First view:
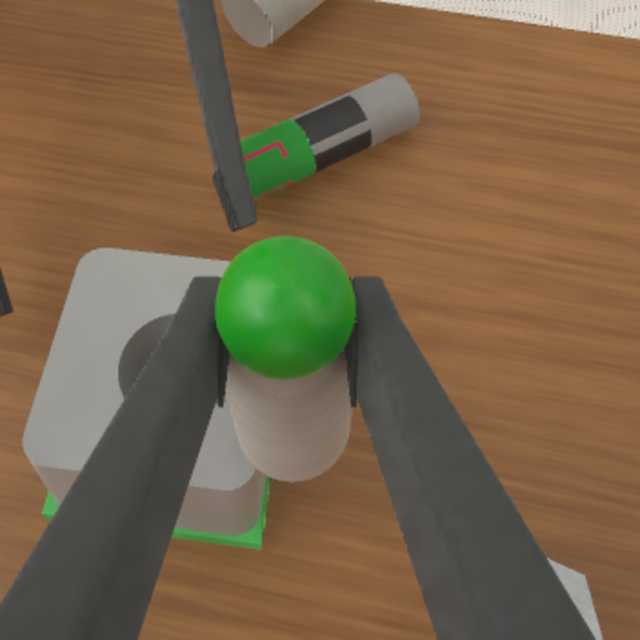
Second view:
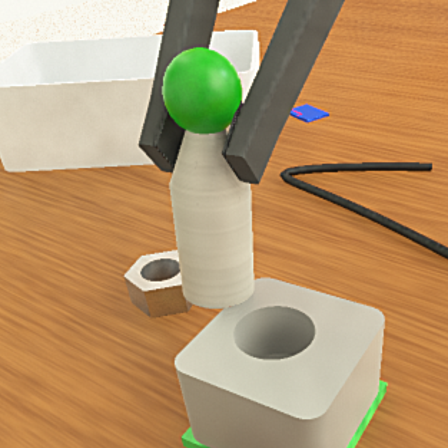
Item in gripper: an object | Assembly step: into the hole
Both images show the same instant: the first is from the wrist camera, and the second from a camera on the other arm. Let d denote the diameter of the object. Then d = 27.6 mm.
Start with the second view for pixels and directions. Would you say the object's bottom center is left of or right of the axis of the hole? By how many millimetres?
18.6 mm left

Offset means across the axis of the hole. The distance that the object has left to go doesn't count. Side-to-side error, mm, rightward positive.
-18.6 mm

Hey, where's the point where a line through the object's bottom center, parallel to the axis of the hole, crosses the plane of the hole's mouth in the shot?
(219, 292)

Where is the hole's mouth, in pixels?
(274, 331)

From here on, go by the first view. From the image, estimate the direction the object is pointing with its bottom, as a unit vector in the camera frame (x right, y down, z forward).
[0.02, 0.58, 0.81]

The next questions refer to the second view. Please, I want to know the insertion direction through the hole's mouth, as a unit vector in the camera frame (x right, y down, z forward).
[0.04, 0.75, 0.66]

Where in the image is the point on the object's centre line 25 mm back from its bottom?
(214, 230)

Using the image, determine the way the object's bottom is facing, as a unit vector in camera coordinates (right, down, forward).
[-0.01, 0.80, 0.60]

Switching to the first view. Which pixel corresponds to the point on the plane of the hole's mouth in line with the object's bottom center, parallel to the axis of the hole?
(293, 423)

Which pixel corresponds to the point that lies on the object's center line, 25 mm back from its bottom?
(290, 389)

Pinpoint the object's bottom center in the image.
(293, 421)

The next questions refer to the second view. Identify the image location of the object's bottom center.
(218, 289)

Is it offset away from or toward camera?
Away

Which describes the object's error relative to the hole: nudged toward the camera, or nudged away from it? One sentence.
It's nudged away from the camera.

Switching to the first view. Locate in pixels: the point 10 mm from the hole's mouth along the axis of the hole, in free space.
(172, 349)

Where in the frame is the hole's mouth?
(176, 366)

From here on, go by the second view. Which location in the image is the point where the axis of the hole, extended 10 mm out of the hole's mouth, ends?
(272, 309)

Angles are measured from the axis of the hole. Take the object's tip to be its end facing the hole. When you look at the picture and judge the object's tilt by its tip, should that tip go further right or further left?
The tip should go further right.

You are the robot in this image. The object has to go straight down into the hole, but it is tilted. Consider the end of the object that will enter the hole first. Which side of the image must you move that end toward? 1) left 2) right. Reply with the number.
2

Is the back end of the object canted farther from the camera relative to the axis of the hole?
Yes

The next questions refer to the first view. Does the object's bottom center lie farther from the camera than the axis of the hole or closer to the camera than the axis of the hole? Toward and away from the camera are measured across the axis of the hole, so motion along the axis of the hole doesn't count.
Closer
